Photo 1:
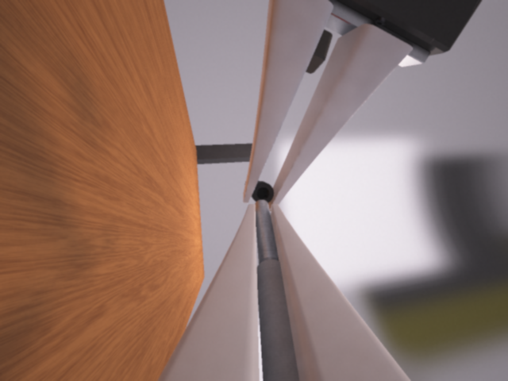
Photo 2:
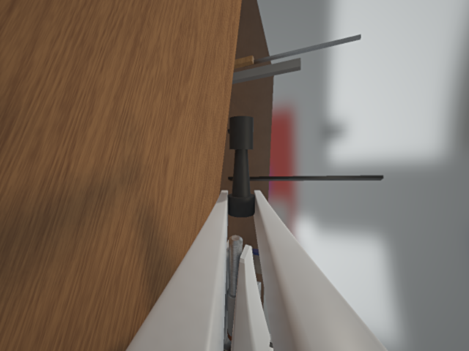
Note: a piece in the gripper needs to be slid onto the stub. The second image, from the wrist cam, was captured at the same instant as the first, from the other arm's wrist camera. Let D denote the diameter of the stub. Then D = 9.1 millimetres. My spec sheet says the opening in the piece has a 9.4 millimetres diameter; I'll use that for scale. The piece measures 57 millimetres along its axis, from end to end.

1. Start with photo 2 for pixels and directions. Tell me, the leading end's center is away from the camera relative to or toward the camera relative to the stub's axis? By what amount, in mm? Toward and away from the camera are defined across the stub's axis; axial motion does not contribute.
Away, 0.7 mm
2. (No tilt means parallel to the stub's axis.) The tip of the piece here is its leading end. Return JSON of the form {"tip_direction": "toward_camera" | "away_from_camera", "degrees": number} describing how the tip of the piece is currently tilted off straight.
{"tip_direction": "toward_camera", "degrees": 19}
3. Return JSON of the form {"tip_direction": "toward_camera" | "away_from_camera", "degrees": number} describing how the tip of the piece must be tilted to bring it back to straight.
{"tip_direction": "away_from_camera", "degrees": 19}
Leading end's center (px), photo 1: (263, 193)
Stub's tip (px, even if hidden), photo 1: (261, 204)
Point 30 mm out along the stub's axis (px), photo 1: (258, 185)
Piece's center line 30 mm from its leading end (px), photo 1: (256, 188)
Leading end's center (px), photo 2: (241, 213)
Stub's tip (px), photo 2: (235, 238)
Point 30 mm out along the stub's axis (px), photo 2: (236, 198)
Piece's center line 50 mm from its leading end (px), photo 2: (241, 129)
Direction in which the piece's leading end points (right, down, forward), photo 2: [0.00, 0.99, 0.11]
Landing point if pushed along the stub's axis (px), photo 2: (240, 237)
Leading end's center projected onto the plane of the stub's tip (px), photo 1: (265, 206)
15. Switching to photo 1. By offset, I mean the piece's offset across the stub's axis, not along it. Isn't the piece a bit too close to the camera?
No
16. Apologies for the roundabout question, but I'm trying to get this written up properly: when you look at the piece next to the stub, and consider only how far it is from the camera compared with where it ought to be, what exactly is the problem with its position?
It's too far from the camera
